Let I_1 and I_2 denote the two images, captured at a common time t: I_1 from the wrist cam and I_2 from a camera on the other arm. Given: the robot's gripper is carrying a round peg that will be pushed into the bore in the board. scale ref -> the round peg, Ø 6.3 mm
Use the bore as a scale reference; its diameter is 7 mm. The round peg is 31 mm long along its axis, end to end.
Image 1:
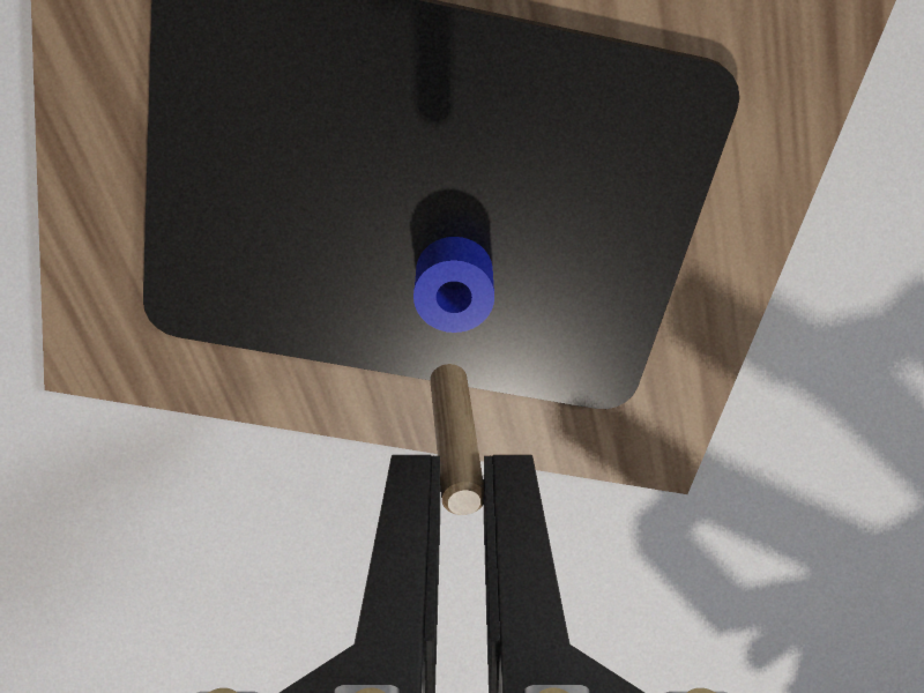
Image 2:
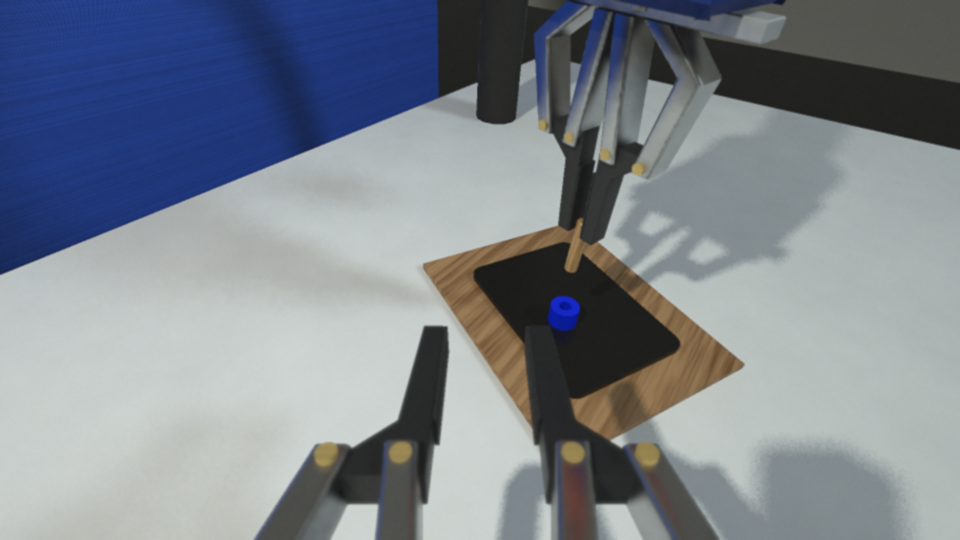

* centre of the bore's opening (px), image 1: (454, 297)
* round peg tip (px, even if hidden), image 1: (448, 376)
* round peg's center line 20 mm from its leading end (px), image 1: (457, 452)
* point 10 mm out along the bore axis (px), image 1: (453, 322)
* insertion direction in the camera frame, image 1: [0.00, -0.51, 0.86]
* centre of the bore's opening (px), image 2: (565, 306)
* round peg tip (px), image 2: (570, 269)
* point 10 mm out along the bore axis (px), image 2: (568, 292)
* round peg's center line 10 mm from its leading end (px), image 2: (574, 254)
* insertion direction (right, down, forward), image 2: [-0.05, 0.77, 0.63]
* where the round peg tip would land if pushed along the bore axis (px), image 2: (562, 306)
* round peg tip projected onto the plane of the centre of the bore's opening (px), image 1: (449, 304)
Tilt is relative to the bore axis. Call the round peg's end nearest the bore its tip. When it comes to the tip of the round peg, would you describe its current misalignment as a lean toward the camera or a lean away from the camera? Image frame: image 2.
Away
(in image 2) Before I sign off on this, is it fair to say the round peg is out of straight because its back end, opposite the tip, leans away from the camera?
No
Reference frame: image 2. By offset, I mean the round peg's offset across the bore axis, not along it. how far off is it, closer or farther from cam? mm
closer, 0.8 mm
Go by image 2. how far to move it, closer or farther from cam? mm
farther, 0.8 mm
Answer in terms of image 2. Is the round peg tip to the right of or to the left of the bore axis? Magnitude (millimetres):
left, 1.5 mm
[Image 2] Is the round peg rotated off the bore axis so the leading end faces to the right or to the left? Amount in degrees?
left, 2.8°
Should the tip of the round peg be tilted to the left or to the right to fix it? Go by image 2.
The tip should be tilted to the right.
